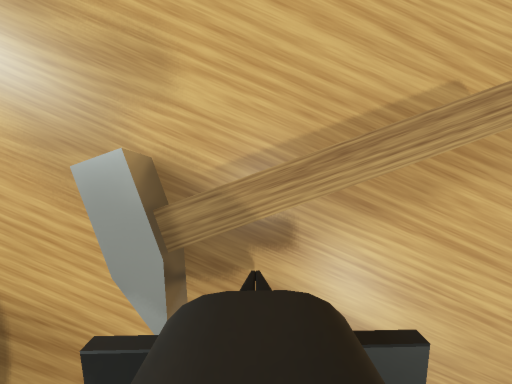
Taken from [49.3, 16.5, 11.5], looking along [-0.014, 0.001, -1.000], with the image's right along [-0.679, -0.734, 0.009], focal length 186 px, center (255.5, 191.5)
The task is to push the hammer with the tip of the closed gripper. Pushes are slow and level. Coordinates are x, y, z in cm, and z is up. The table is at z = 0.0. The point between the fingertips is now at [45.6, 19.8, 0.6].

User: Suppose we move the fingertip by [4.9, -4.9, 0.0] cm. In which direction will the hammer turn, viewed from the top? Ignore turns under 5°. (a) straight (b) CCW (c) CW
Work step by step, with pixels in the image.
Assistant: The push goes from [255, 274] to [260, 157].
In the image, it goes mostly up.
The center of mass is at [165, 223]. Projected to the push's height, it's at [170, 221].
The push's line passes right of the center of mass.
Pushing up, right of the center of mass, turns it counterclockwise.
Answer: b

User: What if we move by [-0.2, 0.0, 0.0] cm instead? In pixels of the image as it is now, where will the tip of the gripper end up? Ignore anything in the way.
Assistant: [256, 276]

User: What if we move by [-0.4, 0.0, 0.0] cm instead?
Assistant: [260, 279]

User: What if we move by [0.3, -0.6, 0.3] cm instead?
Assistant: [259, 265]

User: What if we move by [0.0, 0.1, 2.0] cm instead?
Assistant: [253, 294]

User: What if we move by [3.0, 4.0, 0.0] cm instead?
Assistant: [170, 283]
